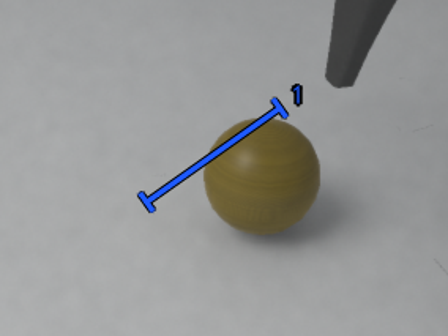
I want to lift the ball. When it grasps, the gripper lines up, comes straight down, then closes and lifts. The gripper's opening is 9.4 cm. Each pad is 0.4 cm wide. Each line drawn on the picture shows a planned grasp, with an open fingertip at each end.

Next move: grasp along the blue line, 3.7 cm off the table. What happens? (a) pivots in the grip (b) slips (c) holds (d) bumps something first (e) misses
b
